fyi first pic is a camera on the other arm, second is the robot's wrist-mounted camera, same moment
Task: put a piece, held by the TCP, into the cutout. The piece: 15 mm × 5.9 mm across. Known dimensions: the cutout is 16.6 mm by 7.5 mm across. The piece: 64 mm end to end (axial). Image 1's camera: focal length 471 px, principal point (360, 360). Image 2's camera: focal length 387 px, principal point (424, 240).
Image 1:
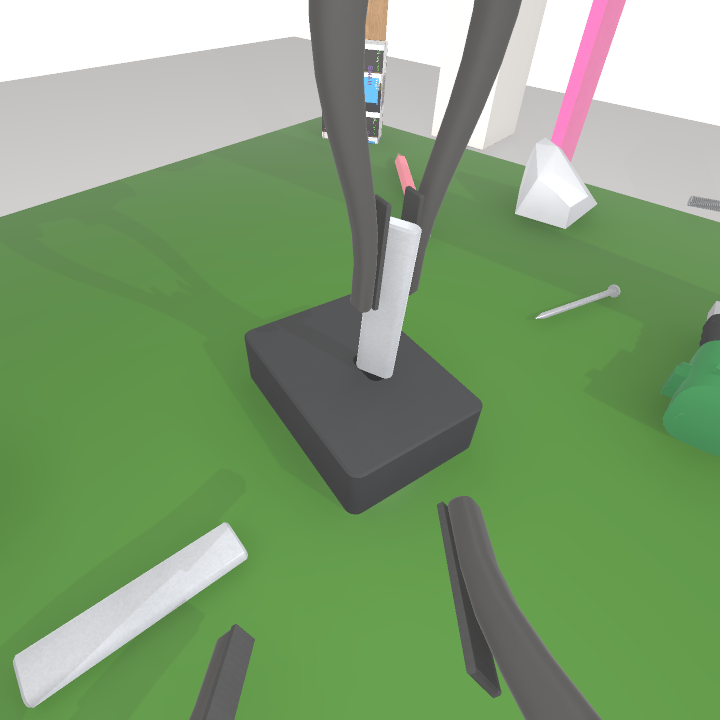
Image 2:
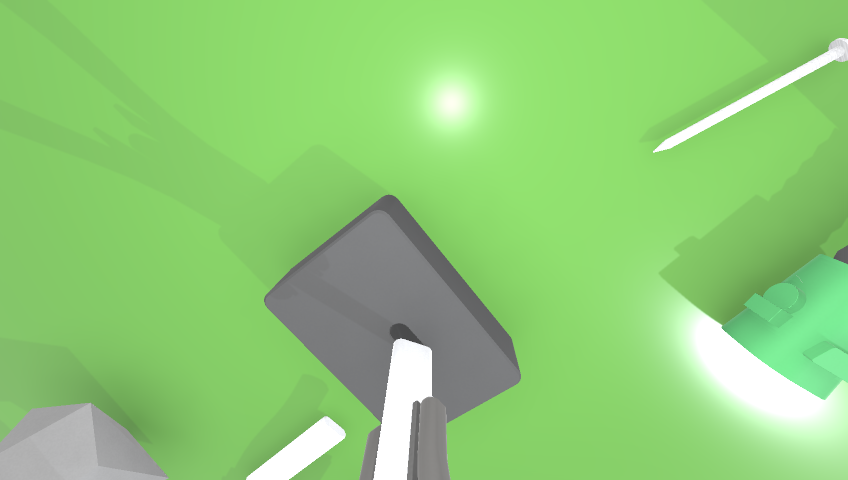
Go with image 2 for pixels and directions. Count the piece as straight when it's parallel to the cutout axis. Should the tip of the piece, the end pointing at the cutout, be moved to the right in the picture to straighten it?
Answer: Yes
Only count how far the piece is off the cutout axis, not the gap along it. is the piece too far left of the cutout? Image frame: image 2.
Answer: no
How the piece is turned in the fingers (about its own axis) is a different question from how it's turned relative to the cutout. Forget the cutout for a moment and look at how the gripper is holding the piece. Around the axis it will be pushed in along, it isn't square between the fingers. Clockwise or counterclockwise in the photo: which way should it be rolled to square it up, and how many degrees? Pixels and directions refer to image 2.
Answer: clockwise, 31 degrees
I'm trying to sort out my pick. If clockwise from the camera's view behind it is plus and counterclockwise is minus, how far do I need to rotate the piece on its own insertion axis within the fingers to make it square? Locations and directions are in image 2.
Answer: 31°
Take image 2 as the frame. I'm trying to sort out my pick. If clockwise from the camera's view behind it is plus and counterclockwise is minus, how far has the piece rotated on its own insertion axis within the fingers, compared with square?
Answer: -31°
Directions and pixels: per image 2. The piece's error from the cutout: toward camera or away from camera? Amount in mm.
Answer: Away from camera, 2.0 mm.
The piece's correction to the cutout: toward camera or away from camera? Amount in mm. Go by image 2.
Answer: Toward camera, 2.0 mm.
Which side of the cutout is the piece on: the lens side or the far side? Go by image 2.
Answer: the far side
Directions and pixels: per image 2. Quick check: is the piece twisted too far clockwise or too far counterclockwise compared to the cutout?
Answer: counterclockwise
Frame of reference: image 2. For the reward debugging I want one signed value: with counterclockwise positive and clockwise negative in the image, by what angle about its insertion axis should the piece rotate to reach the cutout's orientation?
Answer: -31°
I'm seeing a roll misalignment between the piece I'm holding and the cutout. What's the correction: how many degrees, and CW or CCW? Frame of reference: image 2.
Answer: 31° CW
